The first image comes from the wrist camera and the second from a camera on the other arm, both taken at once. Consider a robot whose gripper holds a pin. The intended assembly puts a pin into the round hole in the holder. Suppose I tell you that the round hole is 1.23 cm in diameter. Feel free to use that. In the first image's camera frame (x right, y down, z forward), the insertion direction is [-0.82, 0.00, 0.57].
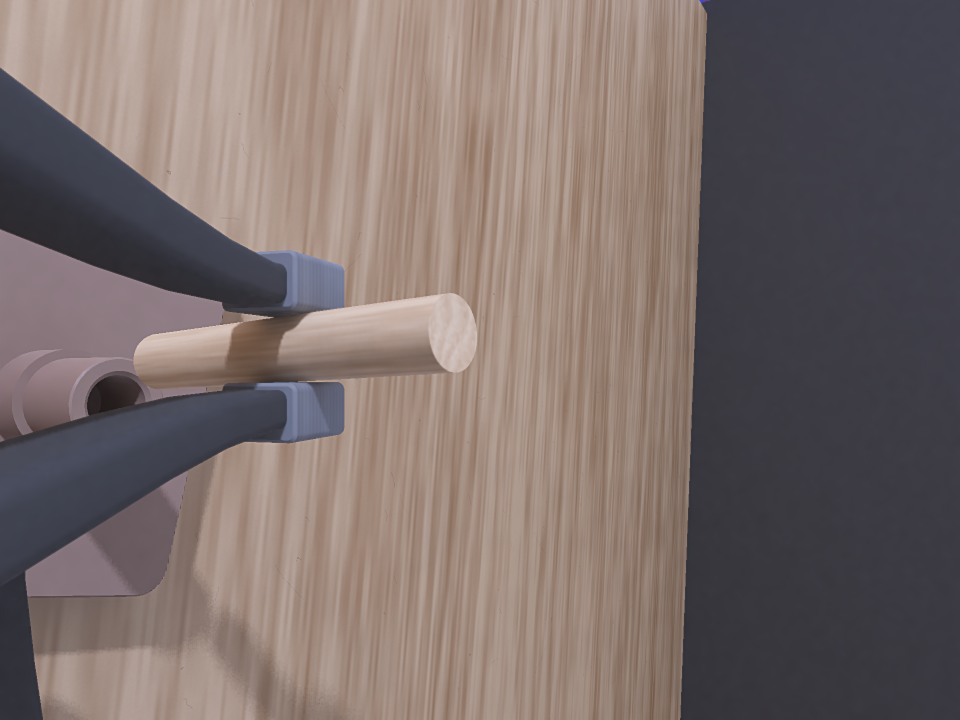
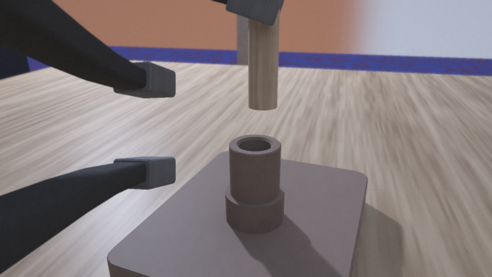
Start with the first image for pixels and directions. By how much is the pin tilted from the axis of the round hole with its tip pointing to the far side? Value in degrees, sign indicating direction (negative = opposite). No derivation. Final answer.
0

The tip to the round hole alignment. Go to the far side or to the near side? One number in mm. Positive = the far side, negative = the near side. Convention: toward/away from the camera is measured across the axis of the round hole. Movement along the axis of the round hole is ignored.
-1.7

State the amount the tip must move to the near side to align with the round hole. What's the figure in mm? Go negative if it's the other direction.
1.7

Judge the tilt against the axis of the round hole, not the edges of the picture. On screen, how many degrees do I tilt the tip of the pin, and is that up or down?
3°, up

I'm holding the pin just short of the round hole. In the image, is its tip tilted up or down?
Down
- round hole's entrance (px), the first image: (119, 404)
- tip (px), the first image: (160, 361)
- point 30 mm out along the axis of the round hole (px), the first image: (206, 409)
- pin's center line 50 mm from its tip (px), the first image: (336, 344)
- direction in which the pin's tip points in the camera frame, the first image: [-0.82, 0.05, 0.57]
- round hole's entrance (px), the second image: (254, 143)
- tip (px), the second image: (262, 106)
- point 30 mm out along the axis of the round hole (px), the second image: (255, 63)
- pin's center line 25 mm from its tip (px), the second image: (263, 39)
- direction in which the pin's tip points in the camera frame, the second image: [0.00, 0.94, 0.34]
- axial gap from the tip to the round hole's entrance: 11.9 mm
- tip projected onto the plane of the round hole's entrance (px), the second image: (262, 135)
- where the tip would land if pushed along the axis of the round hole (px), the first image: (128, 362)

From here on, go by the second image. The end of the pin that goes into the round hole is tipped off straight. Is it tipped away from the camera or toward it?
toward

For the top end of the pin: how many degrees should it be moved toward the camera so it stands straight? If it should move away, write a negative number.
+3°

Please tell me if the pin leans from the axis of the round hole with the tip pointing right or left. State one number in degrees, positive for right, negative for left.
0

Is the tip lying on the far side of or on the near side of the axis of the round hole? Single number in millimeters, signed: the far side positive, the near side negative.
8.5

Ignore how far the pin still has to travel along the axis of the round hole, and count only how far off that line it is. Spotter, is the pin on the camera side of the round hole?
No
